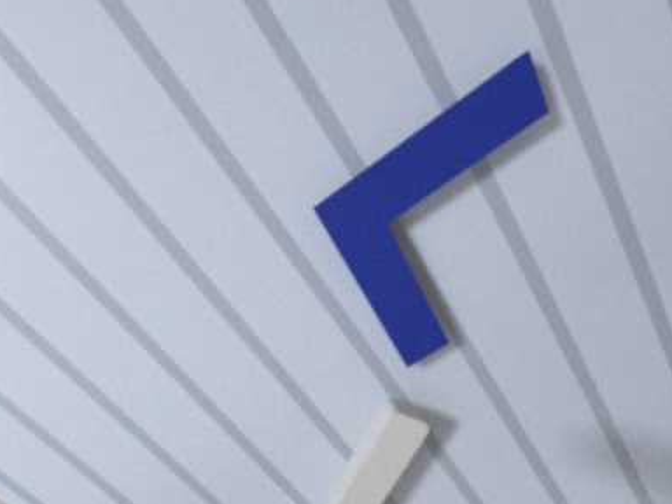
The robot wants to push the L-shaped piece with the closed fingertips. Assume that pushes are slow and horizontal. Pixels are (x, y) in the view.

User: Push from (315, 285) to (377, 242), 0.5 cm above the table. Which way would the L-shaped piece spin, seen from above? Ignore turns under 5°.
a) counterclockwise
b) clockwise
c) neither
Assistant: c
